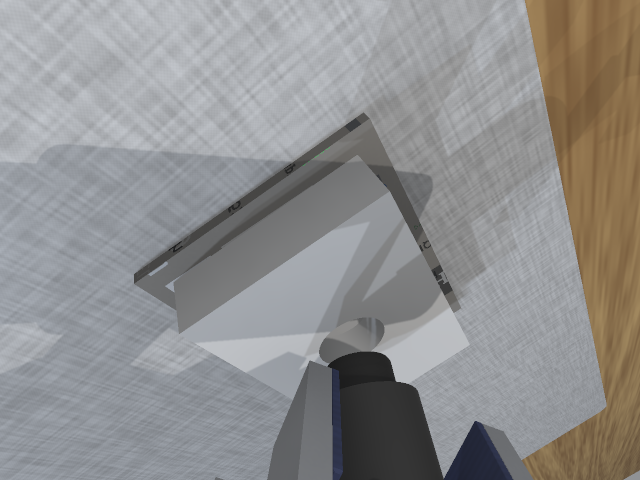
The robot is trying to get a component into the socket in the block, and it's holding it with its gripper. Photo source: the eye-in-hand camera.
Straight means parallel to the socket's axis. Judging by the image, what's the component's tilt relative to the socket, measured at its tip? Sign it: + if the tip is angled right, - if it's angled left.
14°

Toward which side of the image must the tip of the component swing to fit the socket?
Left

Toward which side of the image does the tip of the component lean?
Right

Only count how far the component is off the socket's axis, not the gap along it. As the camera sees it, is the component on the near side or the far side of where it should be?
the far side

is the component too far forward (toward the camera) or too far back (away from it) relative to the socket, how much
too far back, 2 mm

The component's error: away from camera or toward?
Away from the camera.

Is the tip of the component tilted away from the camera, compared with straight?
No

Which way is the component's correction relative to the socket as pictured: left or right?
Right

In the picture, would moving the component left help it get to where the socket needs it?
No
